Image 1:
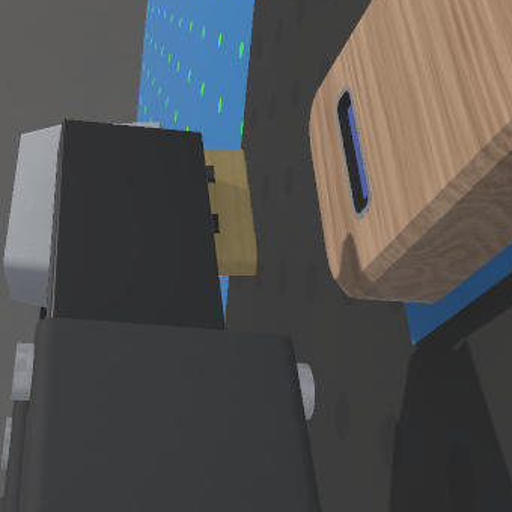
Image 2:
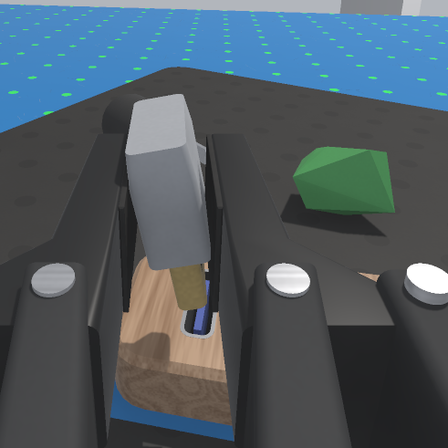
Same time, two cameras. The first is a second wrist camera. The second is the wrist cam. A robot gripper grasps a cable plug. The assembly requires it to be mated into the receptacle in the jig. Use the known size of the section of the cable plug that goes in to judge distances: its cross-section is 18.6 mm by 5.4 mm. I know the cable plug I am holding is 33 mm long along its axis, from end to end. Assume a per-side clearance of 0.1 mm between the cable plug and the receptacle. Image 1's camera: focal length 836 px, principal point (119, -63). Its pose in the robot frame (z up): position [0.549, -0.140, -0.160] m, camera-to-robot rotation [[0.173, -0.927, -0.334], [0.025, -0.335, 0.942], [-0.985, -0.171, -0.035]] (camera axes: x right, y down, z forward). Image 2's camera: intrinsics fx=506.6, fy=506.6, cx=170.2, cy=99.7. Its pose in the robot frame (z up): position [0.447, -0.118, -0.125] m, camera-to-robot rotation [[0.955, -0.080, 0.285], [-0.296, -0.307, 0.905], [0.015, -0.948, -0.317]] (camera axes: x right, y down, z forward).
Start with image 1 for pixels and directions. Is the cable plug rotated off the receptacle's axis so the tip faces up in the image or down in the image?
Up
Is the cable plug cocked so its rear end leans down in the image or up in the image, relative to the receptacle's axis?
Down
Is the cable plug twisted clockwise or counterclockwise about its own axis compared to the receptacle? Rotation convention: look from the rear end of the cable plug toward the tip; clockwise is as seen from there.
Counterclockwise
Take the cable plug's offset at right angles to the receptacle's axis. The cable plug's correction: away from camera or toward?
Away from the camera.
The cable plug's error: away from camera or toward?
Toward the camera.
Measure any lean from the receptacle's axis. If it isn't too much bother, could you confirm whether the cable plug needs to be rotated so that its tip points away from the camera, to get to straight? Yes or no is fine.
Yes
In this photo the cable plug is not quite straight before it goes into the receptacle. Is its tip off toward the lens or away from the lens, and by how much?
Toward the lens, 10°
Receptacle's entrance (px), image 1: (352, 150)
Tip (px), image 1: (249, 209)
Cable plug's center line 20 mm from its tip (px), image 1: (110, 211)
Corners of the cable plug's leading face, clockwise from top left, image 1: (243, 144), (258, 257), (256, 280), (242, 167)
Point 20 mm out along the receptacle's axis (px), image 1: (223, 139)
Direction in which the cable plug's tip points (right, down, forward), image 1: [1.00, -0.03, -0.04]
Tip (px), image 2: (191, 274)
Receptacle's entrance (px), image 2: (202, 300)
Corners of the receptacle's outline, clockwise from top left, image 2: (195, 270), (219, 273), (209, 336), (182, 332)
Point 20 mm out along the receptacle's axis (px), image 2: (204, 228)
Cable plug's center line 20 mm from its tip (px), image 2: (172, 187)
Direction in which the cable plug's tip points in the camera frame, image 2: [0.19, 0.91, 0.36]
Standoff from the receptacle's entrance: 16.6 mm
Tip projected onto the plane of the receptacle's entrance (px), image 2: (190, 336)
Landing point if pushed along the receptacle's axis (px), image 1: (361, 217)
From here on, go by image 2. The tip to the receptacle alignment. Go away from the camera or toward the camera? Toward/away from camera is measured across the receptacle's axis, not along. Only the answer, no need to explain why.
Away
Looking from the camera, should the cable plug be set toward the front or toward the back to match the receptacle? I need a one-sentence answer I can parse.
It should be set toward the back.
